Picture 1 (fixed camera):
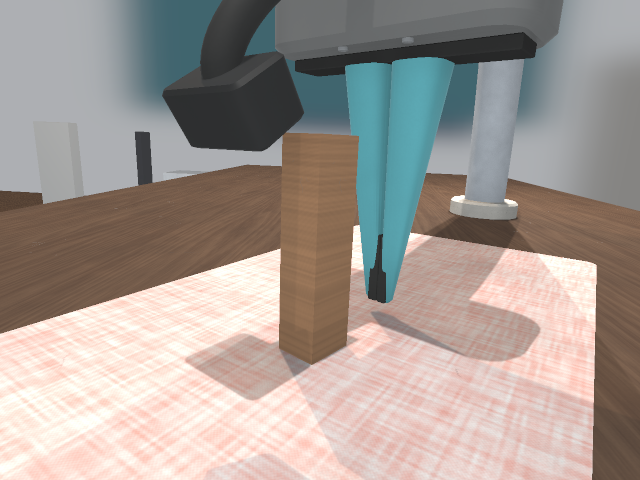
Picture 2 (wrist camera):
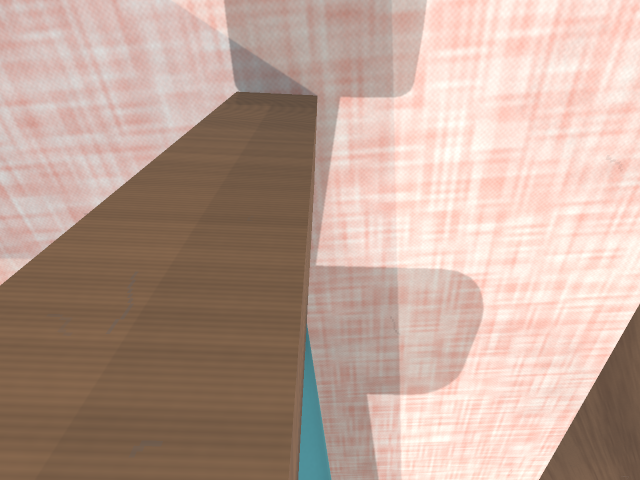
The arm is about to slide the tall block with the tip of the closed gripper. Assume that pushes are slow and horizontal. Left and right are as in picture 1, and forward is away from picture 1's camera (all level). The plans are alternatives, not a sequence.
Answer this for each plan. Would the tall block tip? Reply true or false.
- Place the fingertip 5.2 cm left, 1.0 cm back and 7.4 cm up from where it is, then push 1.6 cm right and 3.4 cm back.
true
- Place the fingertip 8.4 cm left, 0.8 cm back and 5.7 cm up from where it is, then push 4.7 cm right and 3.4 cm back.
true
